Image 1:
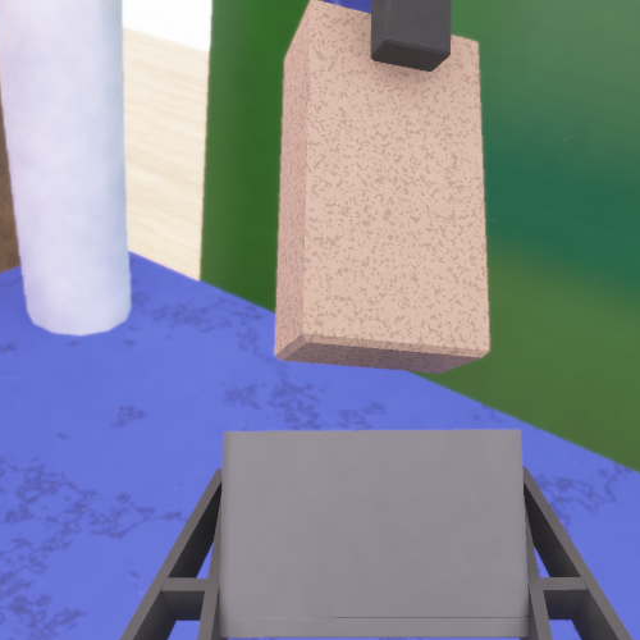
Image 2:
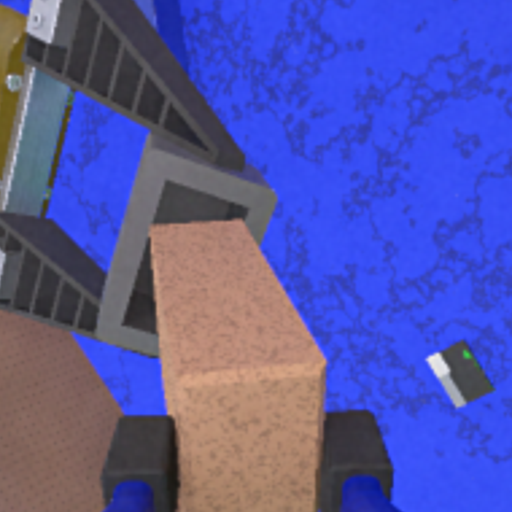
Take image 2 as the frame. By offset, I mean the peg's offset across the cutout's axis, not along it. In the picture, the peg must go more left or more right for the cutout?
More left

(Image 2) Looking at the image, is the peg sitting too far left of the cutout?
No

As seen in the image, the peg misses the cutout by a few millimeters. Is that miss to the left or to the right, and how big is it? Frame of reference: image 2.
To the right, 2.5 mm

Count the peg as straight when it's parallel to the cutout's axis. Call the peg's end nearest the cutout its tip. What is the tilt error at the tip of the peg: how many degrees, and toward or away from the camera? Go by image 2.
2° toward the camera

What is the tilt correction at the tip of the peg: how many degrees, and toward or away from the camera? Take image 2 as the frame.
2° away from the camera

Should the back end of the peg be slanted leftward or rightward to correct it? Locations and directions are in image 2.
It should be slanted leftward.

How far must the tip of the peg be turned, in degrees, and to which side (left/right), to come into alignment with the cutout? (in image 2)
3 degrees, right

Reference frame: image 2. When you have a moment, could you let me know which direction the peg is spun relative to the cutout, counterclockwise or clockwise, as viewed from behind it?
Counterclockwise

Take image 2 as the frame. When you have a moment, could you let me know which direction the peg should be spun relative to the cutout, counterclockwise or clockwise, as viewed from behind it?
Clockwise

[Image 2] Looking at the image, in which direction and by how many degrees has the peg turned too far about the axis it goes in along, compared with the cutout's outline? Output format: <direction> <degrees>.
counterclockwise 21

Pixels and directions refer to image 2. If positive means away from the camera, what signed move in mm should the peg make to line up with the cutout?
-3.4 mm
